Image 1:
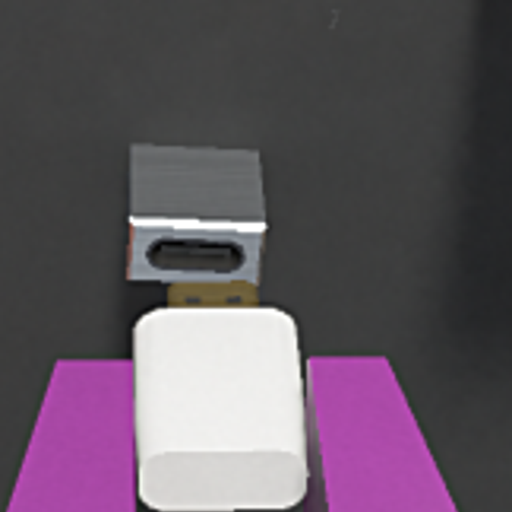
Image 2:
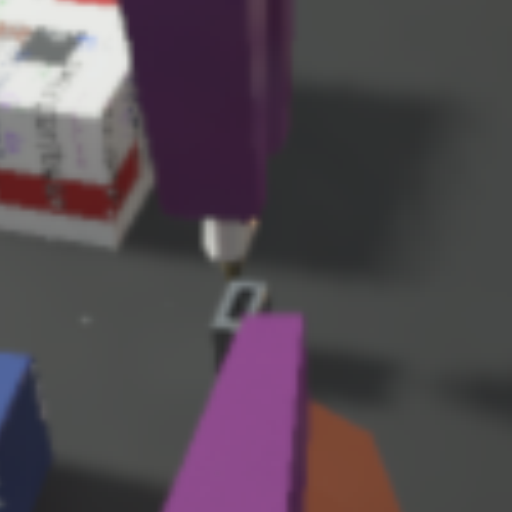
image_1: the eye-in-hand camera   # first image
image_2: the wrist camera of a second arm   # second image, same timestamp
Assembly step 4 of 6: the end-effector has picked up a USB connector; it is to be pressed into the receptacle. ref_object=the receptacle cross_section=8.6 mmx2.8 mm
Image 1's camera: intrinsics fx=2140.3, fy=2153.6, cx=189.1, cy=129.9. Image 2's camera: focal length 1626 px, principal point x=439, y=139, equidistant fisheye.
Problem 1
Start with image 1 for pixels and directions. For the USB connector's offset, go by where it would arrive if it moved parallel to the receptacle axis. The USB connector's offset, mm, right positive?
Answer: 1.3 mm

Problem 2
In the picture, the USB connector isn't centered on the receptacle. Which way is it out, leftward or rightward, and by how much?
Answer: Rightward, 1.3 mm

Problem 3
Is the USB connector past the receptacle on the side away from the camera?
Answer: No

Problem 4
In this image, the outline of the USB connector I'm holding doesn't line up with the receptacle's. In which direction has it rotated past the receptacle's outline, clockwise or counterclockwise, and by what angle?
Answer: Counterclockwise, 4°.

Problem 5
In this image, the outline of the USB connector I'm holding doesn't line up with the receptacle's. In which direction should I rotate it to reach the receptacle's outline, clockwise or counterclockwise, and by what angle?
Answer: Clockwise, 4°.
